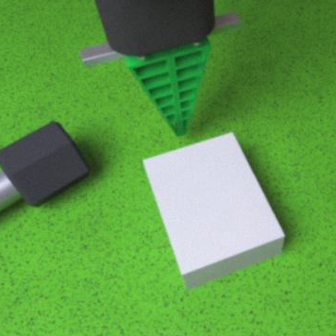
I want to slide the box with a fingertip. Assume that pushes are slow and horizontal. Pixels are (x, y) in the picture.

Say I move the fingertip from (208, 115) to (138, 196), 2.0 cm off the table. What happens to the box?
It slides, and turns counterclockwise by about 25° (seen from above).
